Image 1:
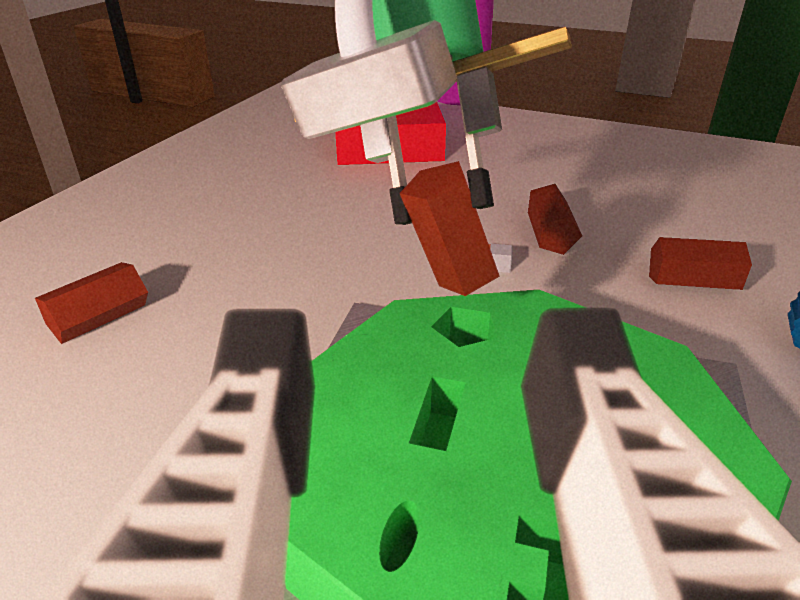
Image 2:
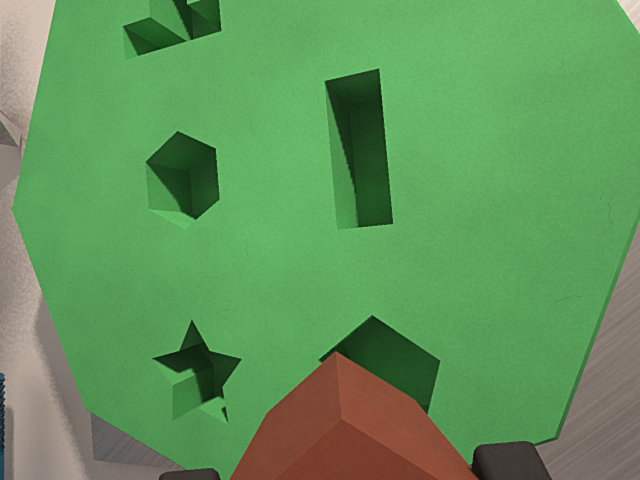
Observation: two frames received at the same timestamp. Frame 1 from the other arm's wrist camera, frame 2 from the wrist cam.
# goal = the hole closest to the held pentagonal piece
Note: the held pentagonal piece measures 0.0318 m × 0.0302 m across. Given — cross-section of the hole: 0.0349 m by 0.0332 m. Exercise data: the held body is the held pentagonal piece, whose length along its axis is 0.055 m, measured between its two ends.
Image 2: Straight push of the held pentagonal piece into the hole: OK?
Not yet. Tilt the held pentagonal piece's rear end 19° to the left and 8° toward the bottom of the picture, pivoting on its tip. Shift the held pentagonal piece 1.4 mm toward the top of the picture. Then guide it straight in.
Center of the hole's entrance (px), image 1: (465,325)
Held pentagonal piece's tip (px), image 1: (470,275)
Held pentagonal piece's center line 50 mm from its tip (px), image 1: (437,190)
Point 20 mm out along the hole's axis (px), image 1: (467,294)
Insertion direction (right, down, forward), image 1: [0.00, 0.82, 0.58]
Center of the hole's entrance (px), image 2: (378,380)
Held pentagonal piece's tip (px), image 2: (342,431)
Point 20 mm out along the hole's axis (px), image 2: (358,406)
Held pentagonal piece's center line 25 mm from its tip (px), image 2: (347,478)
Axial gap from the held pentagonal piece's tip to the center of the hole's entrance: 31.1 mm
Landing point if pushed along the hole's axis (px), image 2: (376,385)
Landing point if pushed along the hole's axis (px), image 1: (466,324)
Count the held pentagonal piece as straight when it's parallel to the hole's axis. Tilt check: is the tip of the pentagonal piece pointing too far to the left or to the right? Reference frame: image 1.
right
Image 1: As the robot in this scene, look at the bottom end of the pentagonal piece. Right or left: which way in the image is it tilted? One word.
right
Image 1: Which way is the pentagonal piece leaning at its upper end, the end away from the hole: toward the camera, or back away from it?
Toward the camera
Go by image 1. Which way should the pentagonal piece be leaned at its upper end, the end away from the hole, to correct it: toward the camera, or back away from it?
Back away from it
